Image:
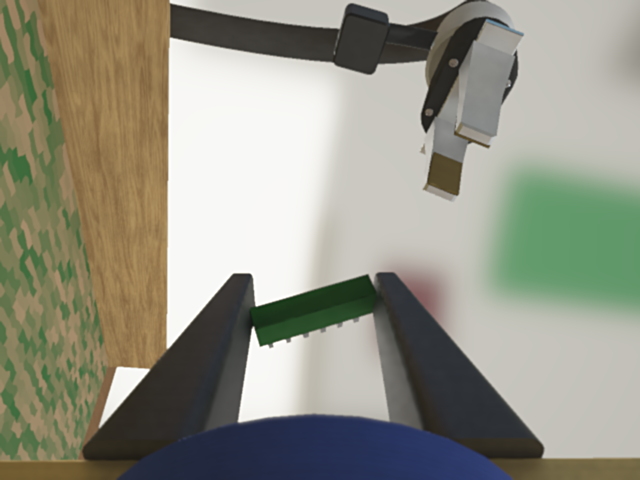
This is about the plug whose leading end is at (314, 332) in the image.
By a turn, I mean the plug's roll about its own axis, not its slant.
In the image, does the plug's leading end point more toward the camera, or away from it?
Away
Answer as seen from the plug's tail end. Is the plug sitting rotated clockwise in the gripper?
No
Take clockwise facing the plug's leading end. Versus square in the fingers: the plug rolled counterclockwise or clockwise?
Clockwise
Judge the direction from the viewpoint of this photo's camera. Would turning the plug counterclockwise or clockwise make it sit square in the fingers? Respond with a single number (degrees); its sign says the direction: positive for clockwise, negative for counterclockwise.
17.7
